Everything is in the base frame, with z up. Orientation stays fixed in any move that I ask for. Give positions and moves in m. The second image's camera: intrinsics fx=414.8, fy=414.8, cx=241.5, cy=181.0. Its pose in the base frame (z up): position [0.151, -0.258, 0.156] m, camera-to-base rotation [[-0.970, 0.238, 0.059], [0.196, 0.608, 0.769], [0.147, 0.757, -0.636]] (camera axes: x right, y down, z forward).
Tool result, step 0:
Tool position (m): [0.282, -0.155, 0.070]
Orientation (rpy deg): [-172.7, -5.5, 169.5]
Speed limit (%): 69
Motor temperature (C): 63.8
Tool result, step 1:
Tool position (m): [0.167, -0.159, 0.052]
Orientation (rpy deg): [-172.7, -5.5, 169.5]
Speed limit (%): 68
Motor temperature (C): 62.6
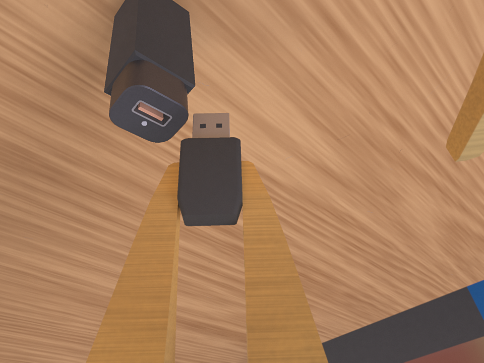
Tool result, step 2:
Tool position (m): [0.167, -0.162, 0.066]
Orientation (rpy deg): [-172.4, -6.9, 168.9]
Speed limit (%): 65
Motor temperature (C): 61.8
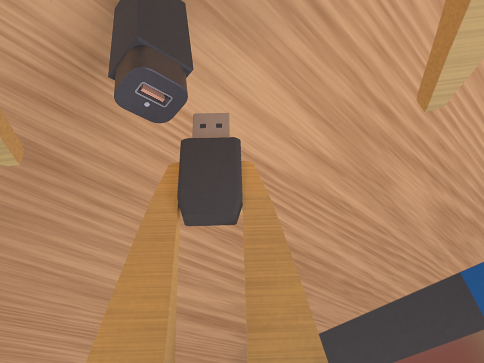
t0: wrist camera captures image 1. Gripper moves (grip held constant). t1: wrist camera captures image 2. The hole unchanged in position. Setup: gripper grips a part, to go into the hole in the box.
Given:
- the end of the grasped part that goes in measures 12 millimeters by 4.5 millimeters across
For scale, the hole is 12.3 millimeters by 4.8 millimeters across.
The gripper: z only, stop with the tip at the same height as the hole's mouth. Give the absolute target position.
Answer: [0.167, -0.162, 0.043]
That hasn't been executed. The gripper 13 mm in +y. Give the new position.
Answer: [0.167, -0.149, 0.066]
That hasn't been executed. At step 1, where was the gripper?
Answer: [0.167, -0.159, 0.052]
